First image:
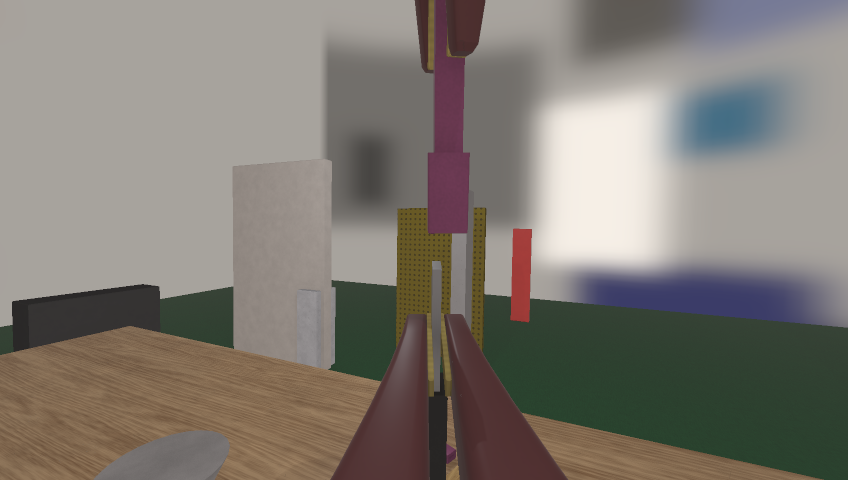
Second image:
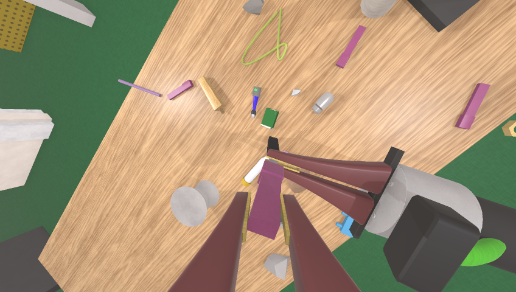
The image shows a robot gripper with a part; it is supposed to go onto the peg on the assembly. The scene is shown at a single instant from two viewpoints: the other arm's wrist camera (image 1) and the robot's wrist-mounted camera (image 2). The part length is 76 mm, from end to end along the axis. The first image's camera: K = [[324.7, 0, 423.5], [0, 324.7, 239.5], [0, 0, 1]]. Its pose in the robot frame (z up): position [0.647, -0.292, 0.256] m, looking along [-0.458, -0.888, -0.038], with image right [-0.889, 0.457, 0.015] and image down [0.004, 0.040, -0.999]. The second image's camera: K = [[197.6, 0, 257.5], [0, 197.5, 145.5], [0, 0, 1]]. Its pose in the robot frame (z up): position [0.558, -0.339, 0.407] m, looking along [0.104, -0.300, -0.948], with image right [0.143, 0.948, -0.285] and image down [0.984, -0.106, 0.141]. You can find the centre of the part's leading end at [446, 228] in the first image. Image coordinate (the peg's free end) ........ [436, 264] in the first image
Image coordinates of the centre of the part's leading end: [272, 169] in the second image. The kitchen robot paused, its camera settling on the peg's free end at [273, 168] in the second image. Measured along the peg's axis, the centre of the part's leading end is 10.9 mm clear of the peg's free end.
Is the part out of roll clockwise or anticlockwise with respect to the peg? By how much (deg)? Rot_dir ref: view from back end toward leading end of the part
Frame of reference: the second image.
0 degrees
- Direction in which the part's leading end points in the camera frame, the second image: [0.13, -0.22, 0.97]
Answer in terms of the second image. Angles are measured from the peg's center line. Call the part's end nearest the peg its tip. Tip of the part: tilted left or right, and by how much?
Right by 3°
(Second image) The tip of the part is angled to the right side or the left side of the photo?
It is angled to the right side.
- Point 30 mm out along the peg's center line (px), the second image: [274, 183]
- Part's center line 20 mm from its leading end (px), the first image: [446, 161]
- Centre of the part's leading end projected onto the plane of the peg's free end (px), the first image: [445, 262]
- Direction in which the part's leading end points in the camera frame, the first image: [0.00, 0.98, 0.21]
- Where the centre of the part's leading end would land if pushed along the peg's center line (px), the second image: [272, 164]
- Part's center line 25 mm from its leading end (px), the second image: [270, 181]
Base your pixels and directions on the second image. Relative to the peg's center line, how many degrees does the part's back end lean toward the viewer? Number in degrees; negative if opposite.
1
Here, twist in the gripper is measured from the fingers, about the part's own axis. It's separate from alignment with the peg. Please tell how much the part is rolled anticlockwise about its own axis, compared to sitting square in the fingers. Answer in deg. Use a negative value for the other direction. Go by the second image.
-15
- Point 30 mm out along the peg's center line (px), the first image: [437, 165]
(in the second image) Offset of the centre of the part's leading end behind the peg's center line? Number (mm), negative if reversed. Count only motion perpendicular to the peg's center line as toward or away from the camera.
-3.5
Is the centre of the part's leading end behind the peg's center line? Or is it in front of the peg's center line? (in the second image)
In front
